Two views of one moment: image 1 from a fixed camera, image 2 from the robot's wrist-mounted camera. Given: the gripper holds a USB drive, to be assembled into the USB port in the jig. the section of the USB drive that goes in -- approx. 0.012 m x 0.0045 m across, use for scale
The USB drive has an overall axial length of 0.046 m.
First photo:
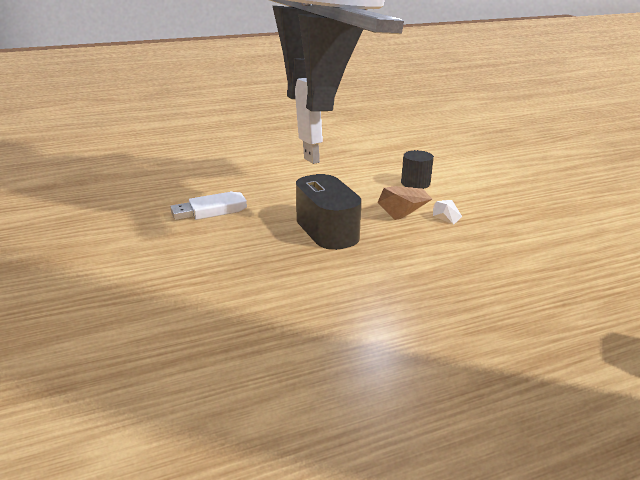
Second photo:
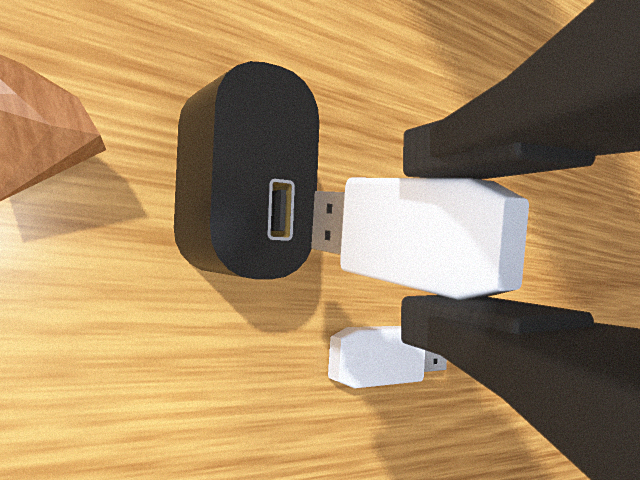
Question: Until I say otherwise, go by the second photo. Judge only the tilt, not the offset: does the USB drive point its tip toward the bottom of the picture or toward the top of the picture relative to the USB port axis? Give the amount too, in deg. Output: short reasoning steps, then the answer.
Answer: Tip at (321, 220)
30 mm back along its center line: (428, 233)
If it were straight, that would be at (424, 216)
The difference has a component of 17.9 px toward the bottom of the picture
At about 6.24 px/mm, that's 17.9 / 6.24 = 2.9 mm
Its rear end leans asin(2.9 / 30) = 6° that way, so its tip points toward the top of the picture
Answer: Up, 6 degrees
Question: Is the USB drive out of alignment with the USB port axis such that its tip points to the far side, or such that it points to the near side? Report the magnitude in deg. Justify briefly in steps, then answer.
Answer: If it were straight, the USB drive would be seen about 33° from end-on
It's seen about 35° from end-on
Its rear end leans 35 - 33 = 2° to the far side, so its tip points to the near side
Answer: Near side, 2 degrees
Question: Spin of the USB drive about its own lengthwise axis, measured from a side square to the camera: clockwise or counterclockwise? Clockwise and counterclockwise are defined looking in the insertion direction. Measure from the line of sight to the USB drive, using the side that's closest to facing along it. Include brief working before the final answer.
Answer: Across its tip, its midline runs from (319, 248) to (323, 191)
Square to the camera, that would run from (317, 248) to (324, 191)
So it's rolled about 4° counterclockwise
Answer: Counterclockwise
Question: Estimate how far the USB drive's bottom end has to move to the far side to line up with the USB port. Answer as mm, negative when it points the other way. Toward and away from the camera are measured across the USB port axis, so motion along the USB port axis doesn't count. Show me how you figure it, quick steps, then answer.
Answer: The second photo: tip at (321, 220), USB port at (281, 209)
The first photo: tip at (311, 160), USB port at (315, 186)
Let g be the gap along the axis, d the offset away from the second photo's camera, and s the offset downward in the second photo
s ≈ 2.8 mm
In the second photo it looks 8.1 mm out along the axis: 0.49 g + 0.87 d - 0.02 s = 8.1
In the first photo it looks 14.7 mm out along the axis: 0.91 g - 0.22 d + 0.36 s = 14.7
Solving: g = 15.2 mm, d = 0.8 mm
Answer: -0.8
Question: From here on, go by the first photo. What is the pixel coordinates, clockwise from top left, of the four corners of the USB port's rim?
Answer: (307, 183), (315, 181), (324, 189), (316, 191)
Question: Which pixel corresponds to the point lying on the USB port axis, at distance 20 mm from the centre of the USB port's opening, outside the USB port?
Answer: (315, 154)
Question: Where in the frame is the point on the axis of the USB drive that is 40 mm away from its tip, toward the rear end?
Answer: (306, 90)
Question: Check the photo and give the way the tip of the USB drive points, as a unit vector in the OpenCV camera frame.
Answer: [0.06, 0.89, 0.44]
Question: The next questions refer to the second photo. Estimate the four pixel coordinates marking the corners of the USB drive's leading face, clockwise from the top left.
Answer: (314, 190), (331, 192), (328, 248), (310, 248)
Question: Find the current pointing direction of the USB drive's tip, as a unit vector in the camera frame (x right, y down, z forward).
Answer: [-0.56, -0.09, 0.82]
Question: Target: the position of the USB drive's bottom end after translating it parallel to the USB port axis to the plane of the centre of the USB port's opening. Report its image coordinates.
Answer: (285, 221)
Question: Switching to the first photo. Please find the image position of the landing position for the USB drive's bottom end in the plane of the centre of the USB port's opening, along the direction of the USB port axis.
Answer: (311, 184)
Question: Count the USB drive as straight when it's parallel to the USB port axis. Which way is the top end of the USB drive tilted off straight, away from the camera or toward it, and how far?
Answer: Away from the camera, 4 degrees
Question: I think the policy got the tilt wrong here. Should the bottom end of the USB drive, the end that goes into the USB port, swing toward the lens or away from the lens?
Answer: away
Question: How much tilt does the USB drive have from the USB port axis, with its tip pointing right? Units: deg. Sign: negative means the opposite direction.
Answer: 4
